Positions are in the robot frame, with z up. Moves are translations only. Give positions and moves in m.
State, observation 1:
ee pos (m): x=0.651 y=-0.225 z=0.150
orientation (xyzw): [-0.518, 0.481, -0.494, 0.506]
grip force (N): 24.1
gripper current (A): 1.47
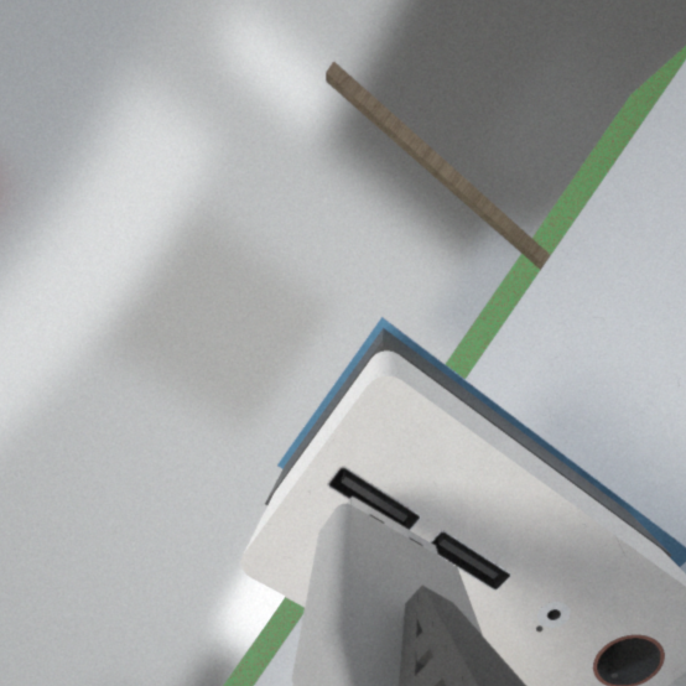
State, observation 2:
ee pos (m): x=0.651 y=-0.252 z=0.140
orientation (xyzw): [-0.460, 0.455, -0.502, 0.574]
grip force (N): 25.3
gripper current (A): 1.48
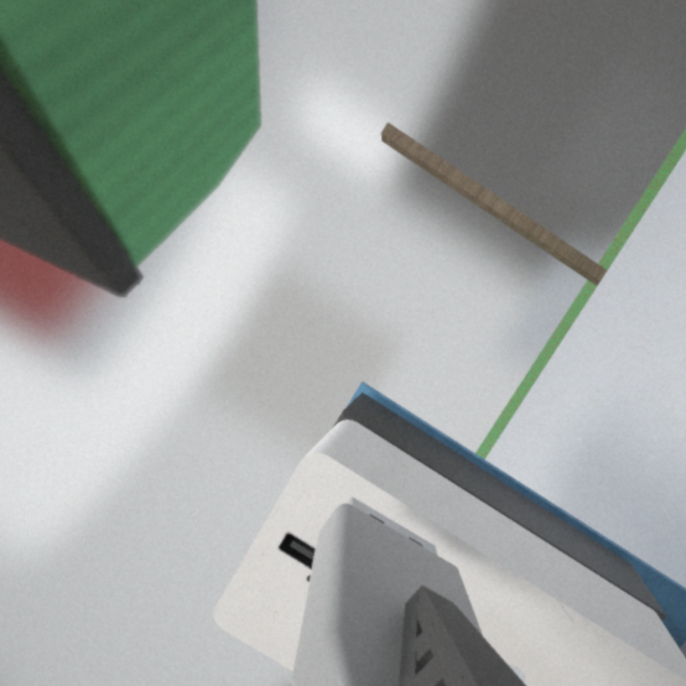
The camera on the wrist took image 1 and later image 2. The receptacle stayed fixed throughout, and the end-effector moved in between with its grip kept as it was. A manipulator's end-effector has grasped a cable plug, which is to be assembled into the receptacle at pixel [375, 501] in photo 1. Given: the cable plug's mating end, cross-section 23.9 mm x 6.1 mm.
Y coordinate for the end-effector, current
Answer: -0.252 m
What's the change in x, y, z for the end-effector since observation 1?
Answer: x=0.000 y=-0.027 z=-0.010
